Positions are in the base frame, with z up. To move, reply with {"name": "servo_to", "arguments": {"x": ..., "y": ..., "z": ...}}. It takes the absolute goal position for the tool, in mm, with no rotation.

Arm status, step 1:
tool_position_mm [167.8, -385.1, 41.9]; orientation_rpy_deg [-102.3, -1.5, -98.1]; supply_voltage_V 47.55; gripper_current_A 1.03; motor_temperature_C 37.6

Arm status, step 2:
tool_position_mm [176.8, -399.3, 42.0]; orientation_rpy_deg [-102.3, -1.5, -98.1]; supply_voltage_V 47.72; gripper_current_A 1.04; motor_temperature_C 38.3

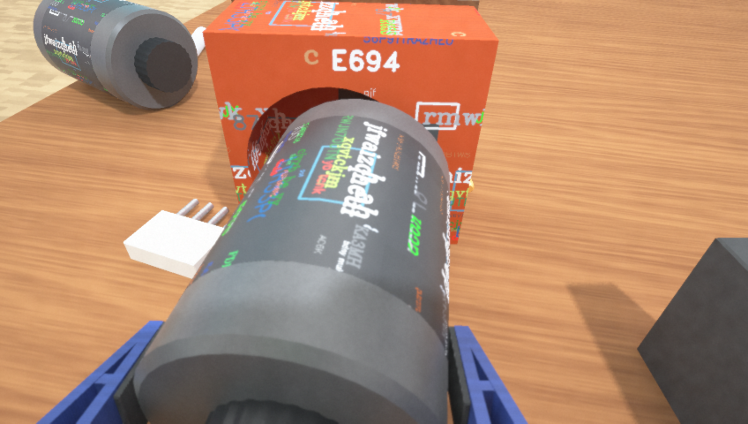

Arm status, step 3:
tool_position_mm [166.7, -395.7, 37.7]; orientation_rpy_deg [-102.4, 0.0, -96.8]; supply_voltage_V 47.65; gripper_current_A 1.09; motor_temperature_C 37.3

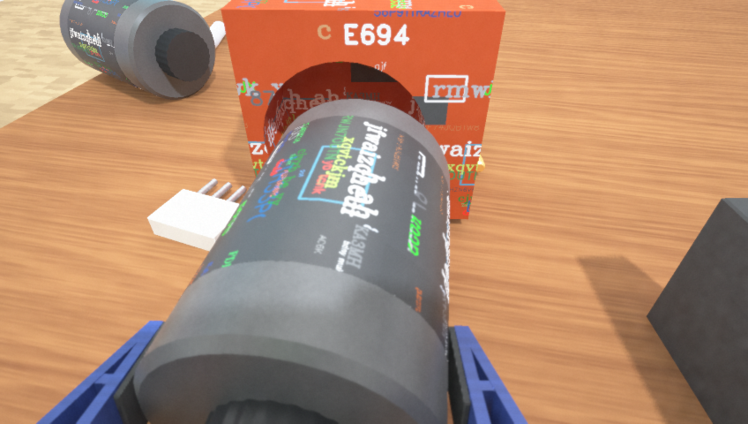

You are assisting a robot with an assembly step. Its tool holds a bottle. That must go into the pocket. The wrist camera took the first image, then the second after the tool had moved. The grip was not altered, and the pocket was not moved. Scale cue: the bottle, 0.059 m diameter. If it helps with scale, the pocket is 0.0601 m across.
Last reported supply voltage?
47.65 V
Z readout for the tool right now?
37.7
